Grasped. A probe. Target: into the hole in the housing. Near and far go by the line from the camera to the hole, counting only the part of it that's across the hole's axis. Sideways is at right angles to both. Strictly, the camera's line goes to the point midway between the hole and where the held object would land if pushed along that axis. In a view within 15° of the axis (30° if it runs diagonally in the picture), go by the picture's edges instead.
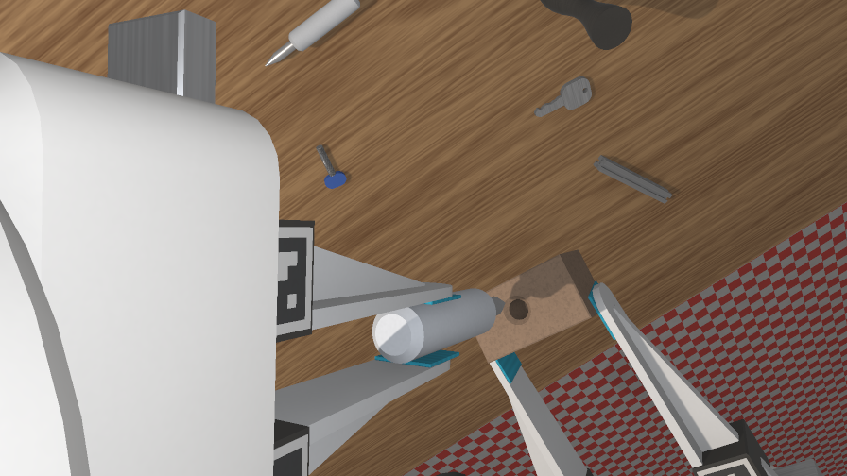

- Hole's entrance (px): (517, 310)
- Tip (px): (503, 303)
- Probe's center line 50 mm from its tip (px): (431, 323)
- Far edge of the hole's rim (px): (508, 313)
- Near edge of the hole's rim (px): (526, 306)
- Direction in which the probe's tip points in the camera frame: [0.46, -0.01, 0.89]
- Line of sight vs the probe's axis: 21°
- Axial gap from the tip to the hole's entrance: 2.8 mm
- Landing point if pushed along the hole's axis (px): (507, 301)
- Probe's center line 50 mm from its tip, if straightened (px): (423, 332)
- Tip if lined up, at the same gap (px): (513, 311)

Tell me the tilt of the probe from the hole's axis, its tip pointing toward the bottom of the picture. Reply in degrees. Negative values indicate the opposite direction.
1

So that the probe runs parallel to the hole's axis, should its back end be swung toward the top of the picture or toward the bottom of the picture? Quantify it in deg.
Down, 1°

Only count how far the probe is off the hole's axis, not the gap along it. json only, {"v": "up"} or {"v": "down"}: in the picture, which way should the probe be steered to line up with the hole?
{"v": "down"}

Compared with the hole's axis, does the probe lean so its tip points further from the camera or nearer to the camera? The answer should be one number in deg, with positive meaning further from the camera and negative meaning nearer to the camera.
3

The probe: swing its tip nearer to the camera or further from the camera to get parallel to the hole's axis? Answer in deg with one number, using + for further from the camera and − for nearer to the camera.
-3

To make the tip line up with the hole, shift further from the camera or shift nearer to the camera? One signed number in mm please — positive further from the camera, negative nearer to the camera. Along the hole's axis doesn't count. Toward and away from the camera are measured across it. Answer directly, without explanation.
-2.0

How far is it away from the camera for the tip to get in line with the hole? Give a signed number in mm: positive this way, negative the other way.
-2.0
